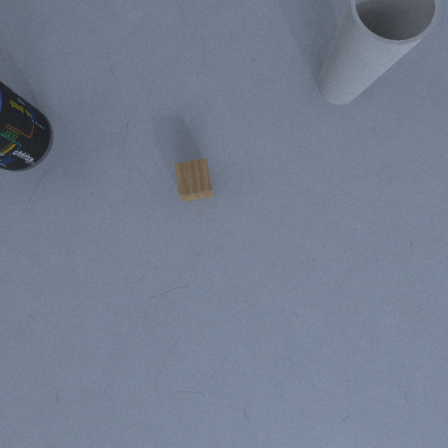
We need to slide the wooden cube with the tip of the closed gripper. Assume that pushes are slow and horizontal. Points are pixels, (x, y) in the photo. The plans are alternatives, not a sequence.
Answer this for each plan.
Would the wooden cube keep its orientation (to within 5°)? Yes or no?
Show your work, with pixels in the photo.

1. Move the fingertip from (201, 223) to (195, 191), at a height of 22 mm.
Center of mass: (194, 181)
The line of the push goes through the center of mass.
That leaves almost no lever to turn it.
Answer: Yes

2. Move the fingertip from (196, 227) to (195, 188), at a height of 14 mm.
Center of mass: (194, 181)
The line of the push goes through the center of mass.
That leaves almost no lever to turn it.
Answer: Yes

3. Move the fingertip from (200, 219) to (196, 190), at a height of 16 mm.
Center of mass: (194, 181)
The line of the push goes through the center of mass.
That leaves almost no lever to turn it.
Answer: Yes
